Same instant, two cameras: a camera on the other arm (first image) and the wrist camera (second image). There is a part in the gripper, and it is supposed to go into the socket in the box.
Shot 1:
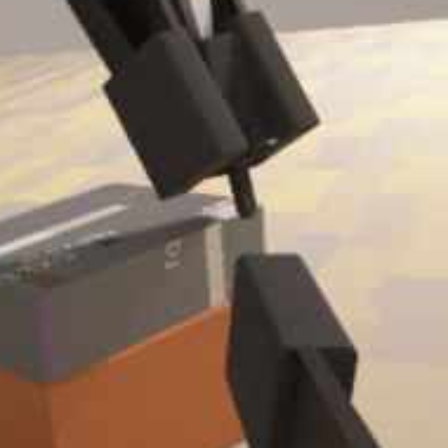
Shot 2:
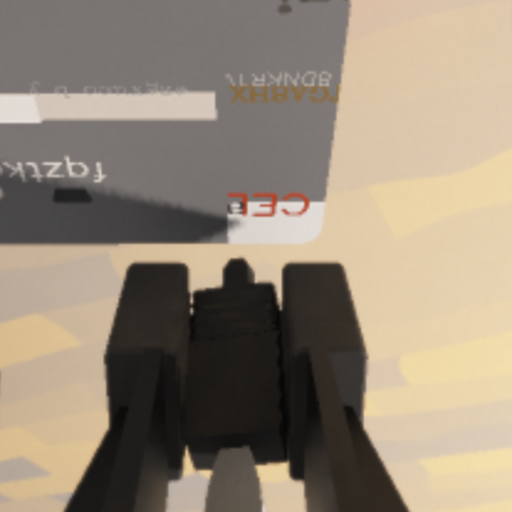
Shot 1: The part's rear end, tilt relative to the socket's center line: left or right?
left
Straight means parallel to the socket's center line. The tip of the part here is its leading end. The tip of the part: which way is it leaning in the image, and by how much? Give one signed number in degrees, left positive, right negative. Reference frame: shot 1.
-9°
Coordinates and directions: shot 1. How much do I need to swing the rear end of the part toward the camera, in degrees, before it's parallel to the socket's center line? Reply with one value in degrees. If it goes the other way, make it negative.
8
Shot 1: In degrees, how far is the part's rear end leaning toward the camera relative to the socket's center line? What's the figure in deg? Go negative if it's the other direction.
-8
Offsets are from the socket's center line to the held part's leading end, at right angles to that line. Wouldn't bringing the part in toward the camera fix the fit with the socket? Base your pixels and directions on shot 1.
Yes
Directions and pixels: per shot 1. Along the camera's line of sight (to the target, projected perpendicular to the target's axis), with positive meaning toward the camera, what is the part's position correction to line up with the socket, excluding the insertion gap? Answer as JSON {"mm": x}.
{"mm": 6}
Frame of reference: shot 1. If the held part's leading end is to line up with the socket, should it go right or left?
left
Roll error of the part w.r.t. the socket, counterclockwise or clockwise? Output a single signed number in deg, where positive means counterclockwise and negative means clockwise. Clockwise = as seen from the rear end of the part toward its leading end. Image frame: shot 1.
10
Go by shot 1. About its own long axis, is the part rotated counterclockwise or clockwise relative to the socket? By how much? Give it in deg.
counterclockwise, 10 degrees
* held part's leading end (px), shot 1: x=248, y=217
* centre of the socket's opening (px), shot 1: x=110, y=241
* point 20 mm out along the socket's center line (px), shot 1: x=99, y=150
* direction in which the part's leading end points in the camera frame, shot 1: [0.27, 0.95, 0.17]
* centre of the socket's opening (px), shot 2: x=71, y=195
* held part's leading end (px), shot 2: x=237, y=261
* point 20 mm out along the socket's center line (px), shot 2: x=58, y=305
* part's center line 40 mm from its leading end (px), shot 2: x=235, y=456
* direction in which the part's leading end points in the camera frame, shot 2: [0.02, -0.71, 0.70]
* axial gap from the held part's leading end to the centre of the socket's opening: 0 mm
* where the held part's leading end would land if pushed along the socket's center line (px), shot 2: x=237, y=259
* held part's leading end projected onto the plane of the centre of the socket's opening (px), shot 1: x=248, y=219
